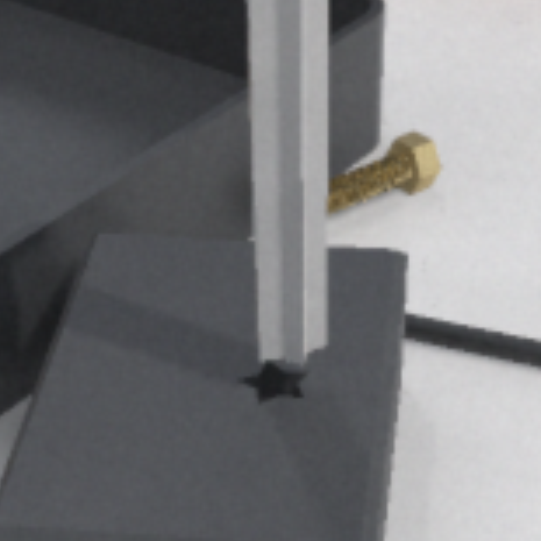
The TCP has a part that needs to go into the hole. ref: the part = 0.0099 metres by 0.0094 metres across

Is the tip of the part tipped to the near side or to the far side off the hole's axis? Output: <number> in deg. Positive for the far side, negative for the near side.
-2

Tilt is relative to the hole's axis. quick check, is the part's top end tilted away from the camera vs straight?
yes

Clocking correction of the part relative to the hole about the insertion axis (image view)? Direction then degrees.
CCW 25 deg

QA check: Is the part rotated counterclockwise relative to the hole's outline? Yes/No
No

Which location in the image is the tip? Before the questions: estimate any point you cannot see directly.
(288, 349)

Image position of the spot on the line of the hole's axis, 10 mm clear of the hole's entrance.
(274, 319)

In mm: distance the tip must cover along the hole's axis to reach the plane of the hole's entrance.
5.1 mm

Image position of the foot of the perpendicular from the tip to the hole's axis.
(274, 351)

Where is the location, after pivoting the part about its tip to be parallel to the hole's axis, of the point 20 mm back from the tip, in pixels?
(286, 213)

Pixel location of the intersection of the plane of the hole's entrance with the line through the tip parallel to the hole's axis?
(289, 380)

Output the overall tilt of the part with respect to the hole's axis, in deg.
2
